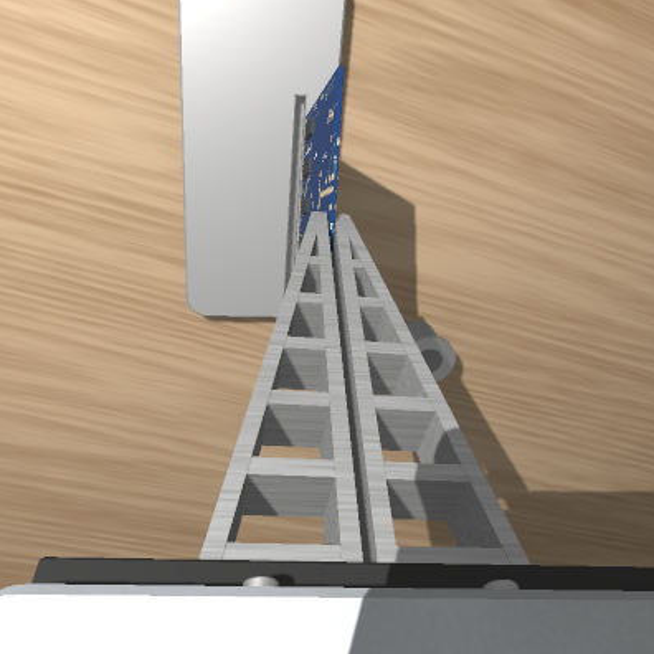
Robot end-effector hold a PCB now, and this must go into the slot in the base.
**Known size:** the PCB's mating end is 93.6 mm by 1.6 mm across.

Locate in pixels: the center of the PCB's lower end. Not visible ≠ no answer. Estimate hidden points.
(300, 237)

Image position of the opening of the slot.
(294, 207)

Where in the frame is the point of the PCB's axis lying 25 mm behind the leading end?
(311, 235)

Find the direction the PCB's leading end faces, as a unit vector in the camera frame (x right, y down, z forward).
[-0.17, -0.06, 0.98]

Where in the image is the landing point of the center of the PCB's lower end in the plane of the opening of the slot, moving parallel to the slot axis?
(294, 211)

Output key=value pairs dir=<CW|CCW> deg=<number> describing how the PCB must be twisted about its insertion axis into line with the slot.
dir=CCW deg=2

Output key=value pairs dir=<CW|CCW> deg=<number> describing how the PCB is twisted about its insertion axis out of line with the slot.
dir=CW deg=2

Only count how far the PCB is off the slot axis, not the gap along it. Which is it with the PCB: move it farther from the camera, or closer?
Move it closer to the camera, 2 mm.

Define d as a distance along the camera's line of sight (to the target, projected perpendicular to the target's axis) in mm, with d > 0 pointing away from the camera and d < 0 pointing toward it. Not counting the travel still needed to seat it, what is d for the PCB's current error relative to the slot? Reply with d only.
2

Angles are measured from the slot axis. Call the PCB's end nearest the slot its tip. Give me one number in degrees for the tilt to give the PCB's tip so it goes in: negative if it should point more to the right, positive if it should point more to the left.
-9°

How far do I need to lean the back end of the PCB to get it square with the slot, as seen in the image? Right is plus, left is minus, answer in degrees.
-9°

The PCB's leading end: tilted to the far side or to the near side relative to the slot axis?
Far side

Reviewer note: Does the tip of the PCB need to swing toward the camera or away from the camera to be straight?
The tip needs to swing 20° toward the camera.
